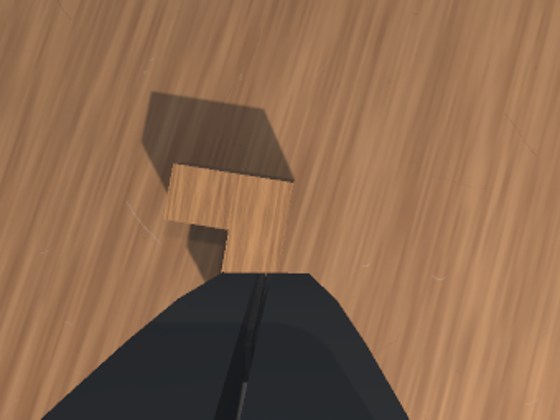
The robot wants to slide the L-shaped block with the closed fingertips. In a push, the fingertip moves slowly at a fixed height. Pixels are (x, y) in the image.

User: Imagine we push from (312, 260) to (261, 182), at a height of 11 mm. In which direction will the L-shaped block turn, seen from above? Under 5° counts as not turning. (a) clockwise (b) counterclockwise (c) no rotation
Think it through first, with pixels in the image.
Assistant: In the image, it goes mostly up.
The center of mass is at (240, 233).
The push's line passes right of the center of mass.
Pushing up, right of the center of mass, turns it counterclockwise.
Answer: b
